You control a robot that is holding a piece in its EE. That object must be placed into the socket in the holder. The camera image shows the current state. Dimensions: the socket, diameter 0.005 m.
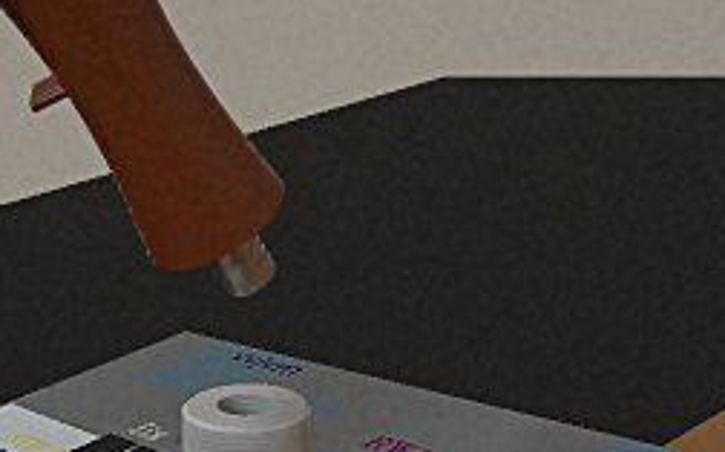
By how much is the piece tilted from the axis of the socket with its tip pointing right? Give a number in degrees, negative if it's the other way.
26
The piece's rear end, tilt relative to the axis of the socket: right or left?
Left
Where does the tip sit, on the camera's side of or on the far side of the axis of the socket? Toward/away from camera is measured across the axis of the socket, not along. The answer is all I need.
Far side
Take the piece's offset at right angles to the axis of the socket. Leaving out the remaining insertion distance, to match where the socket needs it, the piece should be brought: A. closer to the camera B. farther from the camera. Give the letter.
A
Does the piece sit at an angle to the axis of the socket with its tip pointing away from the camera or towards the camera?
Away
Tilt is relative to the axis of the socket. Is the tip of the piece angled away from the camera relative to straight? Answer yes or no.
yes
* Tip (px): (252, 279)
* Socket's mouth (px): (246, 404)
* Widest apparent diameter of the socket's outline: 59 px
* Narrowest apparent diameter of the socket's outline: 21 px
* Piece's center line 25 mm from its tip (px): (106, 40)
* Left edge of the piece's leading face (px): (227, 290)
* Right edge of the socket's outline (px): (275, 403)
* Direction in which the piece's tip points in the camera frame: [0.47, 0.80, 0.38]
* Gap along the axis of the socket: 9.8 mm
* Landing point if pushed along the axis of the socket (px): (255, 388)
